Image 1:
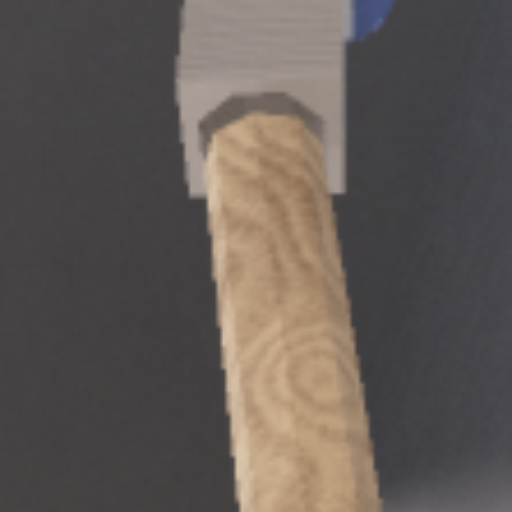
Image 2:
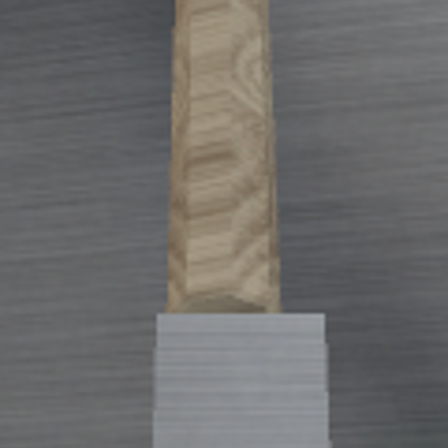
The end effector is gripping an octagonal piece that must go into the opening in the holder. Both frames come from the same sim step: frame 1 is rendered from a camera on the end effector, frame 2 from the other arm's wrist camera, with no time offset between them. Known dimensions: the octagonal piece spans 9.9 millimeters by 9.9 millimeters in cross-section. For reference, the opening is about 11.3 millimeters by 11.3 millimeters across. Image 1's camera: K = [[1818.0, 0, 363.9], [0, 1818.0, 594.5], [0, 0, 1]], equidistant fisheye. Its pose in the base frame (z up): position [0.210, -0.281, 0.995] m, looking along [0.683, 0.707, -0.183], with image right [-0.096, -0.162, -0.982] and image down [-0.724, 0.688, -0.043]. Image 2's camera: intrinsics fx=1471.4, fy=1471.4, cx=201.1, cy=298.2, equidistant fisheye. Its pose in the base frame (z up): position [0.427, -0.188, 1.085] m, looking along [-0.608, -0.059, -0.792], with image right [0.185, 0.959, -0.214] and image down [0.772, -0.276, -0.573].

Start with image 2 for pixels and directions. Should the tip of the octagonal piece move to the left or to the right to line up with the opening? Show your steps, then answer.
Tip at (224, 327), opening at (240, 356)
Gap along the axis ≈ 3.2 mm
Pushed straight in, it lands at (224, 357)
Its miss has a component of 16.5 px to the left
Scale that way ≈ 11.02 px/mm
Offset = 16.5 / 11.02 = 1.5 mm
Answer: Right
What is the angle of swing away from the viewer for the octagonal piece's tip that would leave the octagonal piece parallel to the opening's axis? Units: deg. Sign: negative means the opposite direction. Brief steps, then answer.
Tip at (224, 327)
30 mm back along its center line: (222, 104)
If it were straight, that would be at (224, 80)
The difference has a component of 21.9 px away from the viewer
At about 6.22 px/mm, that's 21.9 / 6.22 = 3.5 mm
Its rear end leans asin(3.5 / 30) = 7° that way, so its tip points toward the viewer
Answer: 7
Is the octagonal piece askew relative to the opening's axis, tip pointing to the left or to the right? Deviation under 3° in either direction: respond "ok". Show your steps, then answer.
Tip at (224, 327)
30 mm back along its center line: (222, 104)
If it were straight, that would be at (224, 80)
The difference has a component of 2.0 px to the left
At about 9.57 px/mm, that's 2.0 / 9.57 = 0.2 mm
Its rear end leans asin(0.2 / 30) = 0° that way
Answer: ok
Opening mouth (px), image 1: (262, 139)
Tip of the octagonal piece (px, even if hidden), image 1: (262, 151)
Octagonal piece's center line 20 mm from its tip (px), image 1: (284, 317)
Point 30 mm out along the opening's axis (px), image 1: (252, 397)
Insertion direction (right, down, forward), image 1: [-0.01, -0.85, 0.53]
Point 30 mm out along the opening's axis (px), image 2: (239, 102)
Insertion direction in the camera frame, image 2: [-0.01, 0.84, -0.54]
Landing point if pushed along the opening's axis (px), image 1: (263, 127)
